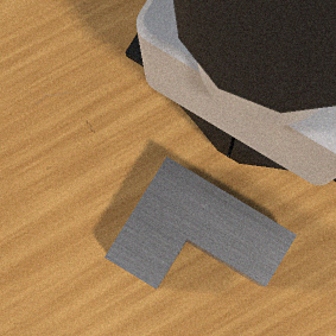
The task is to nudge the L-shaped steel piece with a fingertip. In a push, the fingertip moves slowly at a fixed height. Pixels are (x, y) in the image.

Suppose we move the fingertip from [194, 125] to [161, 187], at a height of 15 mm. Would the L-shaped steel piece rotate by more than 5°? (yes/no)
yes
